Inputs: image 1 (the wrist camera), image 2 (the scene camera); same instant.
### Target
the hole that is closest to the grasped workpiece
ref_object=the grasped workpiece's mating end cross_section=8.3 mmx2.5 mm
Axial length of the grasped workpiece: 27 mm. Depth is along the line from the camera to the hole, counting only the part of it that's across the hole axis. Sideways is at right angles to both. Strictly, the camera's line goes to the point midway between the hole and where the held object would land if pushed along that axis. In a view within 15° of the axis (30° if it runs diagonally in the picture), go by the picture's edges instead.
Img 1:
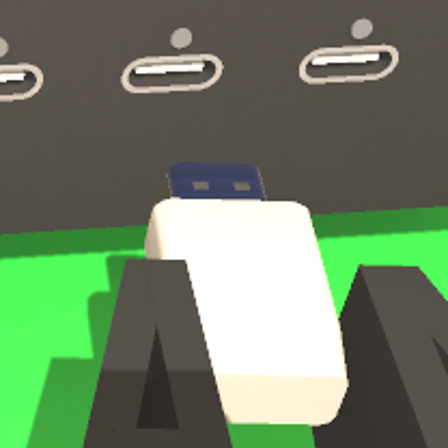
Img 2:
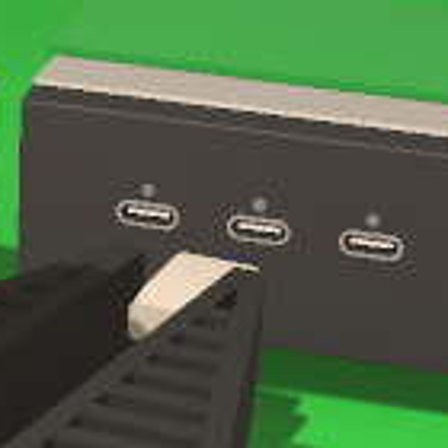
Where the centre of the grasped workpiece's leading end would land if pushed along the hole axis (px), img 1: (168, 65)
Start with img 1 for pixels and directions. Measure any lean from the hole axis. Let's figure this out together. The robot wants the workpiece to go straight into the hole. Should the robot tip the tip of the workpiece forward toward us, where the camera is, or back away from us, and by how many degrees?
Forward toward us, 4 degrees.
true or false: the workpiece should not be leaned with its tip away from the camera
true
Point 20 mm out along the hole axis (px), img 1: (229, 212)
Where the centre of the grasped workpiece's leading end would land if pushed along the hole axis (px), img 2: (255, 223)
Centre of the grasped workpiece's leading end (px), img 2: (234, 260)
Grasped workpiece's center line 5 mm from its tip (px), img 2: (222, 272)
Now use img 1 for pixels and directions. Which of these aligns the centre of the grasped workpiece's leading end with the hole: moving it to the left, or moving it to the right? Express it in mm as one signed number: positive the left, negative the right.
0.0
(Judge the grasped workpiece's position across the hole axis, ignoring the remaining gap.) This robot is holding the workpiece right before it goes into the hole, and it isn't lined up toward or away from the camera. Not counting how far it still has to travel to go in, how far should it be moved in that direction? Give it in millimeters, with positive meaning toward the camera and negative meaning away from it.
-1.1 mm
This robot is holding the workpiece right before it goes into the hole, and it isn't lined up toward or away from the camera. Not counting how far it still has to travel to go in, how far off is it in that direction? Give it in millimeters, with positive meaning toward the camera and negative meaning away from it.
+1.1 mm
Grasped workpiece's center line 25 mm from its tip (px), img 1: (258, 378)
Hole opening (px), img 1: (172, 73)
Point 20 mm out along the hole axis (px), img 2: (231, 278)
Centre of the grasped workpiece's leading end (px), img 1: (212, 172)
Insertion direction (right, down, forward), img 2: [0.23, -0.46, 0.86]
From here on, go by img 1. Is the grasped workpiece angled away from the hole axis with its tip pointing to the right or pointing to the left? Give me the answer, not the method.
Right
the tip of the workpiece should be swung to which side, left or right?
left
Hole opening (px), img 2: (258, 229)
